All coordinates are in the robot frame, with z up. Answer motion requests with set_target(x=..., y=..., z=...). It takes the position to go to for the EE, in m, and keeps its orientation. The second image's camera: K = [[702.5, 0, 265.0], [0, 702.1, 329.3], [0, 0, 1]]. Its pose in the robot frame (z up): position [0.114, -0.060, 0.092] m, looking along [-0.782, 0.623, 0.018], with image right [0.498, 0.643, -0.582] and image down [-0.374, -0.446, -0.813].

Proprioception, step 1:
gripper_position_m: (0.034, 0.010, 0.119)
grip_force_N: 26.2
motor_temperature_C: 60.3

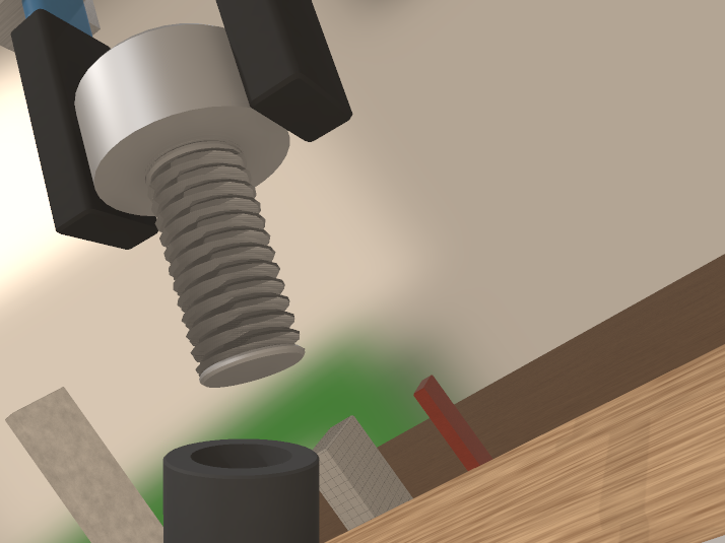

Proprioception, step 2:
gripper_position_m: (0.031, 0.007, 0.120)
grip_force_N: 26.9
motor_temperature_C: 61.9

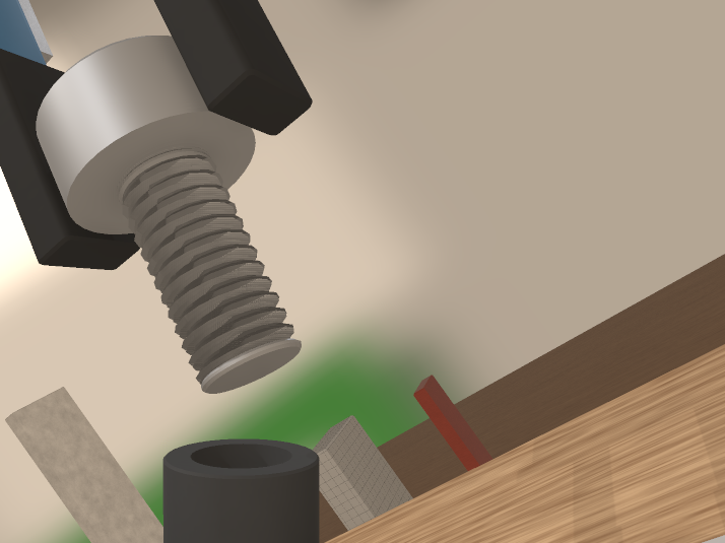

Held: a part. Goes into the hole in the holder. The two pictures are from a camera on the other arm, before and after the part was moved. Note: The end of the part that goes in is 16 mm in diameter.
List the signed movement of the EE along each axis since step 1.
(-0.003, -0.003, 0.001)
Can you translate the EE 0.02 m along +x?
set_target(x=0.051, y=0.007, z=0.120)
